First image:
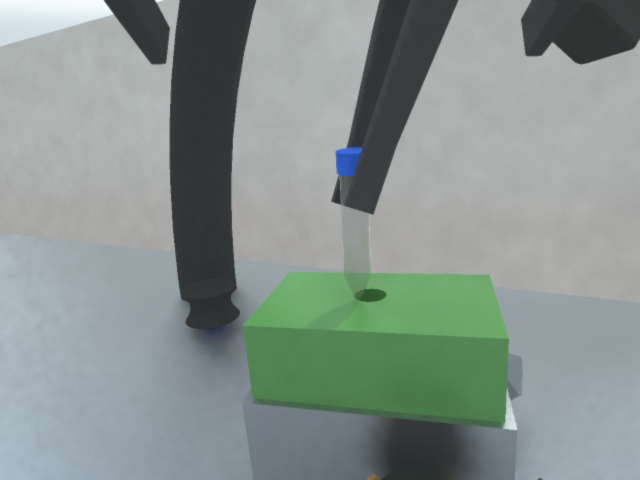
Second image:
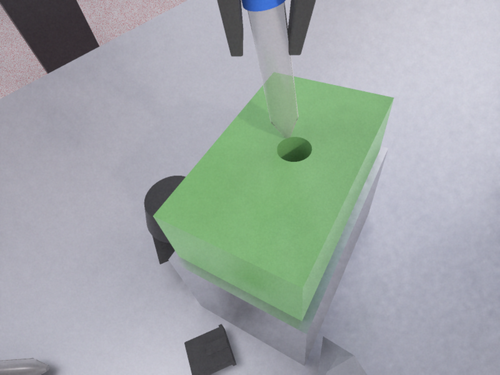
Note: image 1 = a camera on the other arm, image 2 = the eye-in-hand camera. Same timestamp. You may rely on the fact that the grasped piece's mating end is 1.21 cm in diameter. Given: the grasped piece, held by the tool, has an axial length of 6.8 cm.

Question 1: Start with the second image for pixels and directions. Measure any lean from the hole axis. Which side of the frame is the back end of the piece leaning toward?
Left
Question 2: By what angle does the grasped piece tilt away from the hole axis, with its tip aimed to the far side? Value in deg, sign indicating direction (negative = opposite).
0
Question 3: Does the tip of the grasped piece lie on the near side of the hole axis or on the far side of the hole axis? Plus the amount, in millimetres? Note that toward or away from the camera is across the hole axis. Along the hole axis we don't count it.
Far side, 7 mm
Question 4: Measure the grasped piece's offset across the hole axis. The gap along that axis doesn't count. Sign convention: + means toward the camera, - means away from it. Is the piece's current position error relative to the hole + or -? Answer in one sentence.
The error is -.
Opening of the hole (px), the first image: [370, 295]
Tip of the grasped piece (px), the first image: [358, 296]
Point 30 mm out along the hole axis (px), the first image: [367, 234]
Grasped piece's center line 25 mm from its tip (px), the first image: [356, 246]
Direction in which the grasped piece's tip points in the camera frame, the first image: [0.06, 0.93, 0.36]
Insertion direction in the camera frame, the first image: [0.08, 0.96, 0.28]
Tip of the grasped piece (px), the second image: [287, 136]
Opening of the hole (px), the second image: [294, 149]
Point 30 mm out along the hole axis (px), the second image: [293, 91]
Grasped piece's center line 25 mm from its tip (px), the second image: [279, 89]
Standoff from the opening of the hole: 2 mm
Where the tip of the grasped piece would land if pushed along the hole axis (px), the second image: [287, 138]
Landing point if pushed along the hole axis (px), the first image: [358, 299]
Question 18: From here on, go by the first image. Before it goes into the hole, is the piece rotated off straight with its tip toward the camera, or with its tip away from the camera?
It's rotated with its tip away from the camera.
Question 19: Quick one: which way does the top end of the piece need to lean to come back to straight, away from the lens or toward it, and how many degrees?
Away from the lens, 5°
